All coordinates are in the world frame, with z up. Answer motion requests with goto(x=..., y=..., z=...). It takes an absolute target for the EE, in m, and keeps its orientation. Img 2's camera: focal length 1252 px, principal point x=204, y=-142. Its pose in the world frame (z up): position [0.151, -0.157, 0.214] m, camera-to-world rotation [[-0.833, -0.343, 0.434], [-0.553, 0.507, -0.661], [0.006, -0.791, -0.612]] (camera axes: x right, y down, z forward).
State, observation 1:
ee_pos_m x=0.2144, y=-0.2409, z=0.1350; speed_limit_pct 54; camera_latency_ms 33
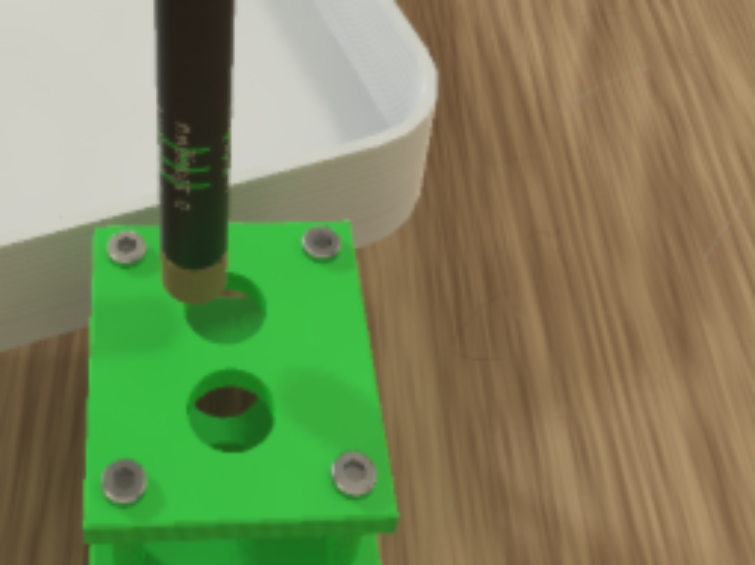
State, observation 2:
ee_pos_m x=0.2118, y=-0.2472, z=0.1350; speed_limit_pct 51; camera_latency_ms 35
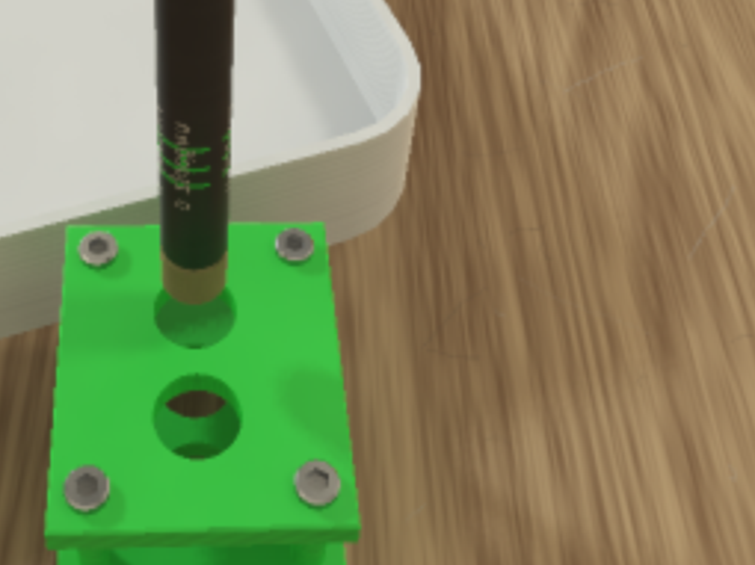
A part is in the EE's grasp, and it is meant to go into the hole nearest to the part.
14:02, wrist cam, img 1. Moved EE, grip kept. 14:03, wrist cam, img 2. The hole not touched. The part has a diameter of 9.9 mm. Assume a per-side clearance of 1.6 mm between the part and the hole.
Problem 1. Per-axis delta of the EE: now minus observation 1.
x=-0.0026, y=-0.0063, z=0.0000
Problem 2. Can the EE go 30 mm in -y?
goto(x=0.2118, y=-0.2772, z=0.1350)
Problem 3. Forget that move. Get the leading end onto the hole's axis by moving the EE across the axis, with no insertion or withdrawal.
goto(x=0.2125, y=-0.2486, z=0.1350)
